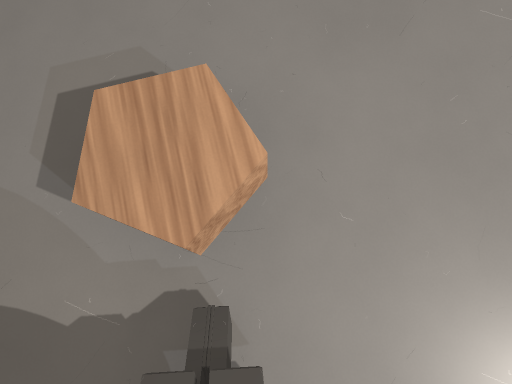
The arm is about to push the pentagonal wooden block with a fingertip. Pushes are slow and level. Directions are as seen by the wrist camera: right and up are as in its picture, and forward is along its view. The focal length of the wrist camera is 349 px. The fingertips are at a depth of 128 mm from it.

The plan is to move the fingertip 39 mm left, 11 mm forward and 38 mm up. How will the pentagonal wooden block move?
It slides, and turns clockwise by about 15° (seen from above).

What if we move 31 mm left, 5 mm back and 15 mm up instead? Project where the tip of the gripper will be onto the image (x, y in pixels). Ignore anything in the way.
[122, 277]

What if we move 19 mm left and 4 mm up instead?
[161, 303]
